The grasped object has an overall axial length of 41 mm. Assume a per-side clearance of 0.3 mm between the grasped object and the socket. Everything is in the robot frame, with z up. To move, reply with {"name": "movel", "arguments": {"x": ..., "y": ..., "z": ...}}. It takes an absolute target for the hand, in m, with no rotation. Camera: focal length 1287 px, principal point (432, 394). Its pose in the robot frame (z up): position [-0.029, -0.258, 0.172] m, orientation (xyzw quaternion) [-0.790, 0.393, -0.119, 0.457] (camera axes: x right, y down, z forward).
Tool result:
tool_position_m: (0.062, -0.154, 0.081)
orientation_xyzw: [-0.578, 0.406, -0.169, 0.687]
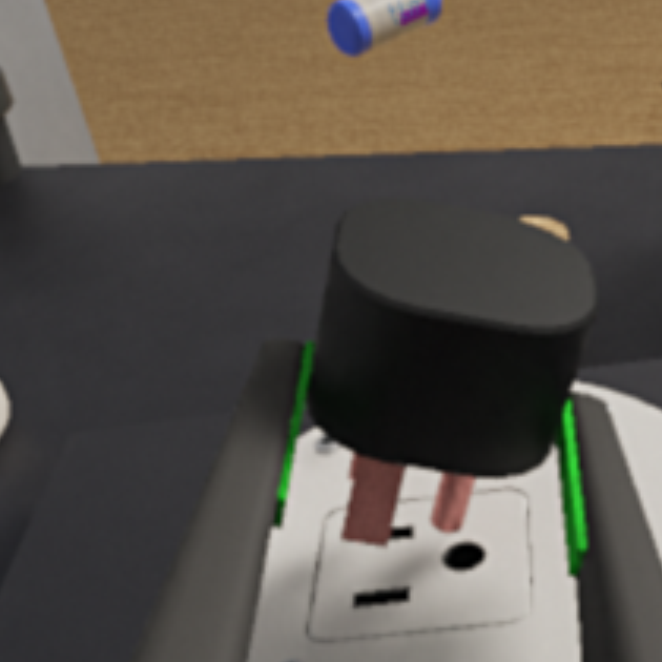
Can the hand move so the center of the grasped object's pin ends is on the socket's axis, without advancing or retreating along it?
{"name": "movel", "arguments": {"x": 0.061, "y": -0.157, "z": 0.081}}
